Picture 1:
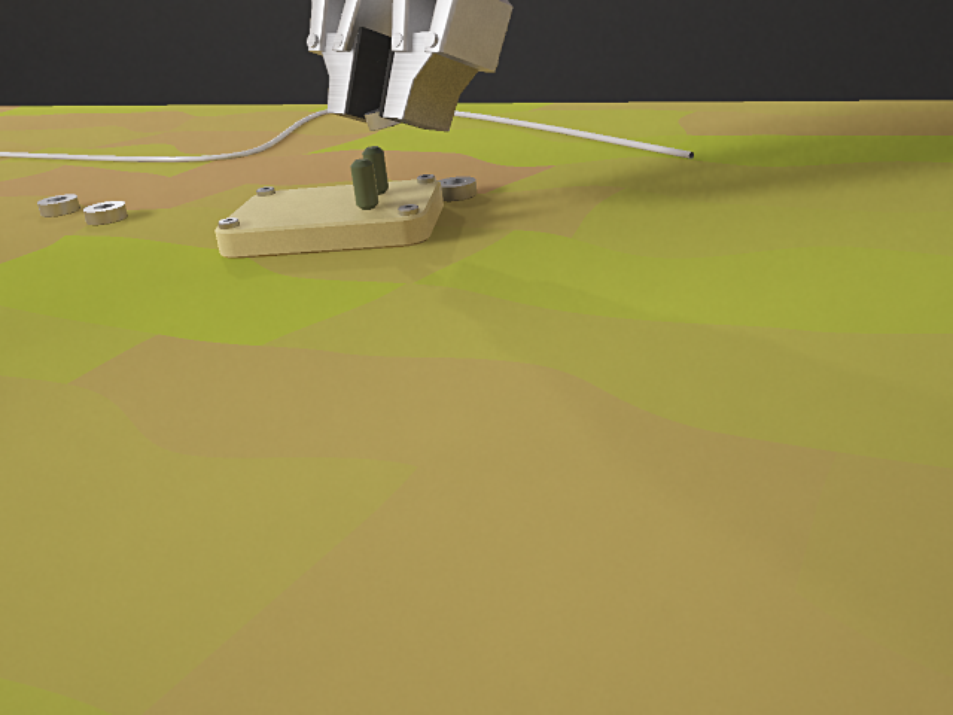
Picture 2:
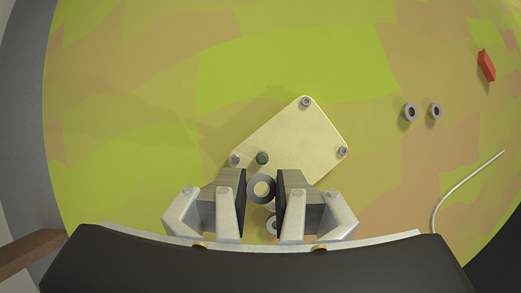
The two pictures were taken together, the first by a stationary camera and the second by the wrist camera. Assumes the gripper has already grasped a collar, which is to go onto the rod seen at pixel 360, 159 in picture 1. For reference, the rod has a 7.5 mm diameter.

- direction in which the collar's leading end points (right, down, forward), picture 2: [-0.16, 0.04, 0.99]
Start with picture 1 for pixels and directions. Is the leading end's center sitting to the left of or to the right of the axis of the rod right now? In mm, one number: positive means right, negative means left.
+11.7
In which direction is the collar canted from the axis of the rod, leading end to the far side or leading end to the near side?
near side
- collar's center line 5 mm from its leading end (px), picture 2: [261, 189]
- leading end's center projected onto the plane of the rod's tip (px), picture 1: [396, 150]
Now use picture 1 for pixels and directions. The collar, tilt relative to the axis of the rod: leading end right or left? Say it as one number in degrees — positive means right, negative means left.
+10
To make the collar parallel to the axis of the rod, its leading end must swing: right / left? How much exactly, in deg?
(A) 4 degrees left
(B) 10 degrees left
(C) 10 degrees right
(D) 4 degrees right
B
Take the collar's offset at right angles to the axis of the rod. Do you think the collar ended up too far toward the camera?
No
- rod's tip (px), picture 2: [262, 158]
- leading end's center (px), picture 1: [392, 123]
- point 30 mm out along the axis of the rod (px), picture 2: [262, 167]
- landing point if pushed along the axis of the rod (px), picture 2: [260, 183]
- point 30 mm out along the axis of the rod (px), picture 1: [346, 63]
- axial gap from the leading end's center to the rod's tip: 8.8 mm
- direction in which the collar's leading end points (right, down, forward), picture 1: [0.28, 0.90, 0.34]
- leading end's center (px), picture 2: [260, 187]
